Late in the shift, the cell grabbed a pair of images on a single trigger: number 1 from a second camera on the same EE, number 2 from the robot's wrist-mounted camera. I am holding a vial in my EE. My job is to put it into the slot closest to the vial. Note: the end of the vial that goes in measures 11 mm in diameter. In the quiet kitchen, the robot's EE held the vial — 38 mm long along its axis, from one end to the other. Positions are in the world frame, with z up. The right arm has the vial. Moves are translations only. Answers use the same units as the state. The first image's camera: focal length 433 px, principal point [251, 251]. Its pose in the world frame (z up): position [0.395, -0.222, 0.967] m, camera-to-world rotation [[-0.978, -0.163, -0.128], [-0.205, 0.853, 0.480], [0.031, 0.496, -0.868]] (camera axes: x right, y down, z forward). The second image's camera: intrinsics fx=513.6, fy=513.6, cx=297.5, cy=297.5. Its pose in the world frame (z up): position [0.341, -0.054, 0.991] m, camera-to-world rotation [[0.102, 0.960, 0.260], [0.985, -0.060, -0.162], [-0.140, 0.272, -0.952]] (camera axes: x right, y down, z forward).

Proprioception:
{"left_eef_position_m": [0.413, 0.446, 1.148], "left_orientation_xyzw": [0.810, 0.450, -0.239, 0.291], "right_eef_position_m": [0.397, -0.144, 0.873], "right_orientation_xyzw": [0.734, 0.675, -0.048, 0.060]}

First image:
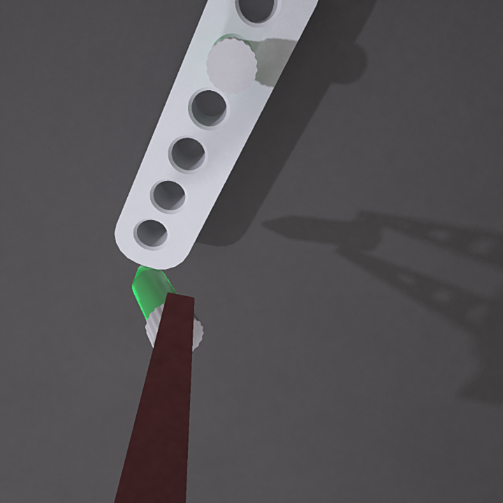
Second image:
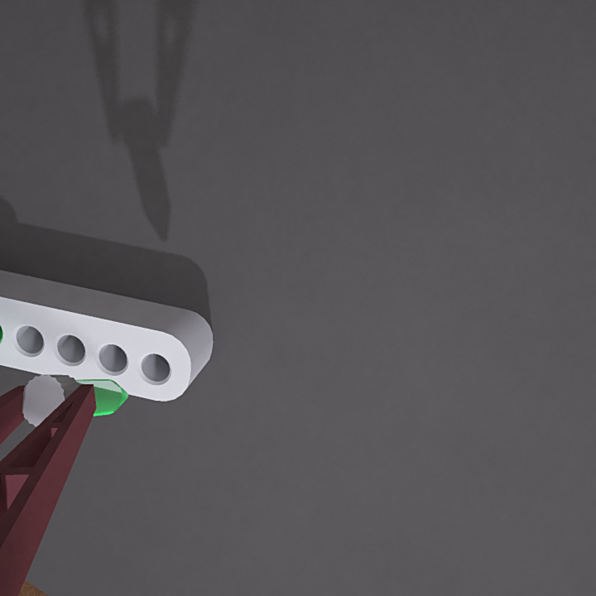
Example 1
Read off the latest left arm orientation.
[0.810, 0.450, -0.239, 0.291]
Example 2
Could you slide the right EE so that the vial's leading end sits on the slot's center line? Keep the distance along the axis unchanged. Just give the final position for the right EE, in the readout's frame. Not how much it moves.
[0.398, -0.144, 0.873]
